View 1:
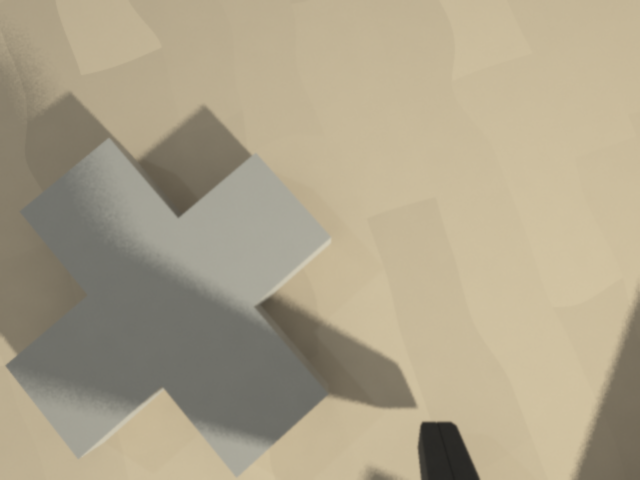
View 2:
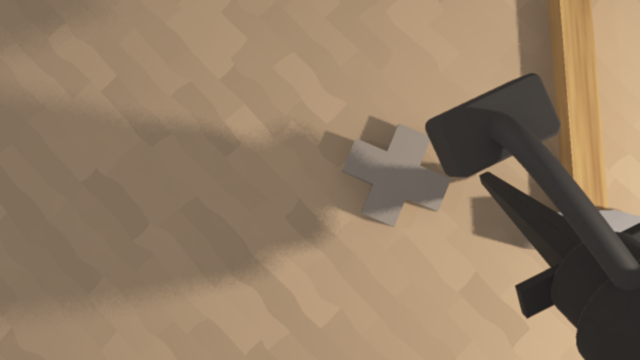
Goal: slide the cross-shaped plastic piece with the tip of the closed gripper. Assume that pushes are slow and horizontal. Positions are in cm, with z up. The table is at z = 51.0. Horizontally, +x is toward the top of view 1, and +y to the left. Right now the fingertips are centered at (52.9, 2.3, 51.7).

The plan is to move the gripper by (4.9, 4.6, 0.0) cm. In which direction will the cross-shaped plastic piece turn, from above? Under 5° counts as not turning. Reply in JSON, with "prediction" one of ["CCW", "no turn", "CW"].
{"prediction": "CCW"}
